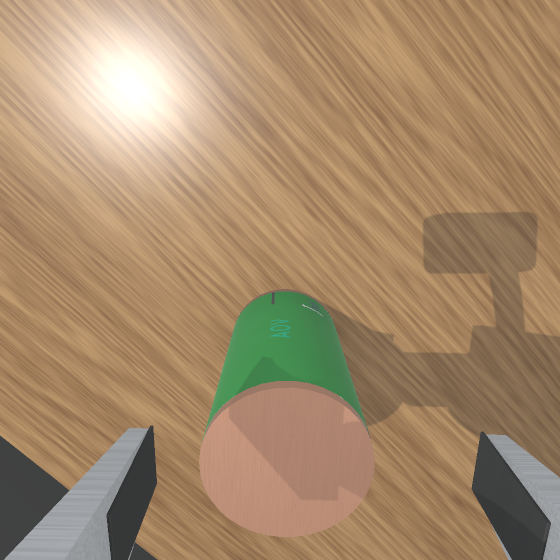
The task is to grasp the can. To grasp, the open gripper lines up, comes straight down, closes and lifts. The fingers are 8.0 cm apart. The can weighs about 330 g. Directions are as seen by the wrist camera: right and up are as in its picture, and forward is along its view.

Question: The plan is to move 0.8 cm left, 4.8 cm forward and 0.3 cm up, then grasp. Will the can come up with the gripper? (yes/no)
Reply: no

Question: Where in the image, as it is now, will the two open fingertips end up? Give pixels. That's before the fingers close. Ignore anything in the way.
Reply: [172, 394] and [394, 398]
